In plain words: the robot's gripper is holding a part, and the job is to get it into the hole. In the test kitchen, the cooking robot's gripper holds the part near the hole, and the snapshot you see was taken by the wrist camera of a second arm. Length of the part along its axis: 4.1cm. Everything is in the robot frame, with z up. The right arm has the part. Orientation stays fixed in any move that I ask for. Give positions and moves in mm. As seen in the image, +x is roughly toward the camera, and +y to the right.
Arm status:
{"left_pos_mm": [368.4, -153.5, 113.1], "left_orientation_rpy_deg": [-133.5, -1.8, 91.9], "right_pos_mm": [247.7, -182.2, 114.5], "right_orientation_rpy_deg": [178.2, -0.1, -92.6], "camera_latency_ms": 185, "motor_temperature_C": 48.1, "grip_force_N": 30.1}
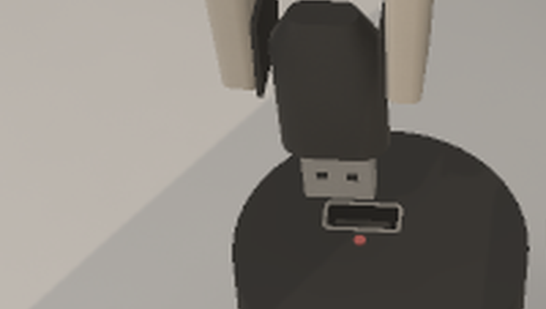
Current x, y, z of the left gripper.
[368.4, -153.5, 113.1]
